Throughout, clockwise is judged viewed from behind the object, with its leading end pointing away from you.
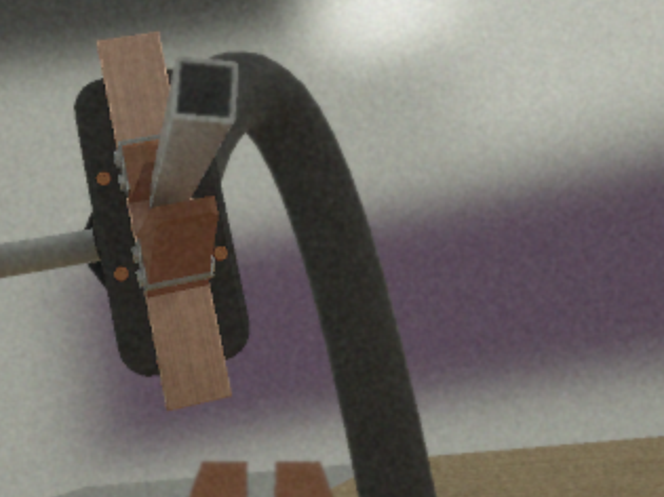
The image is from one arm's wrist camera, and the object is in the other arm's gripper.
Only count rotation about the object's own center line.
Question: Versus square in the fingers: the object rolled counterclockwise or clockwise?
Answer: counterclockwise
